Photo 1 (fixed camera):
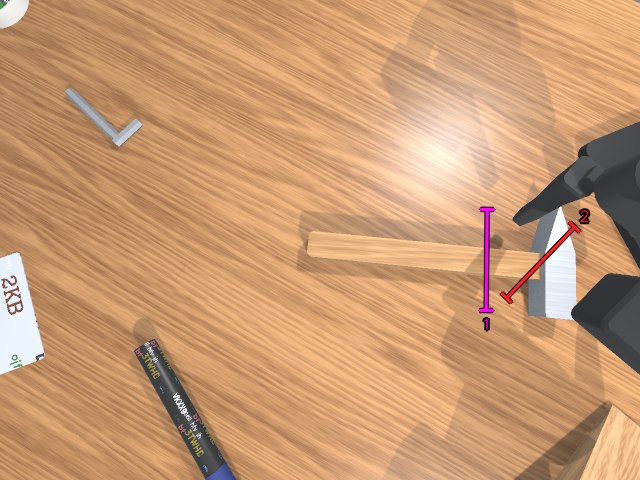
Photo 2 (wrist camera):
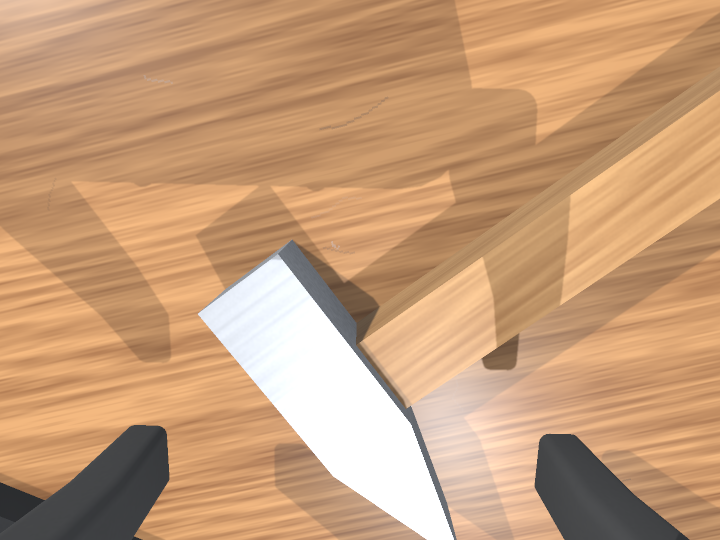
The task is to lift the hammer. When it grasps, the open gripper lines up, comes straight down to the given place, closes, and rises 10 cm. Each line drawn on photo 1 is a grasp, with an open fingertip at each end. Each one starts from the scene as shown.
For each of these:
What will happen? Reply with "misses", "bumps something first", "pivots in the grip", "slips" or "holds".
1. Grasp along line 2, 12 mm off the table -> holds
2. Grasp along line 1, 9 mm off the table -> holds
